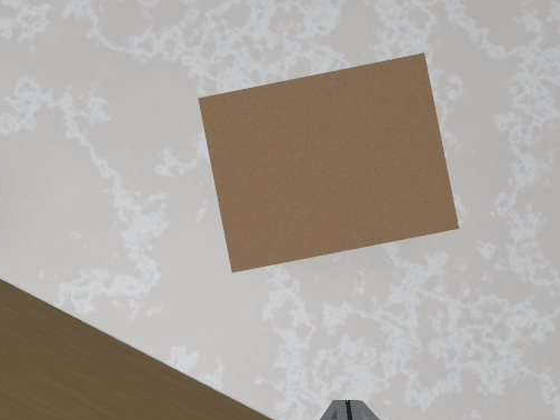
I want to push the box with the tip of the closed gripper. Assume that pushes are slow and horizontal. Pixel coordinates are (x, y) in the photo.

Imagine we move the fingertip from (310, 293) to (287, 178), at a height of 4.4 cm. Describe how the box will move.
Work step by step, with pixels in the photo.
In the photo, it goes mostly up.
The center of mass is at (327, 176).
The push's line passes left of the center of mass.
Pushing up, left of the center of mass, turns it clockwise.
Answer: It slides, and turns clockwise by about 25° (seen from above).
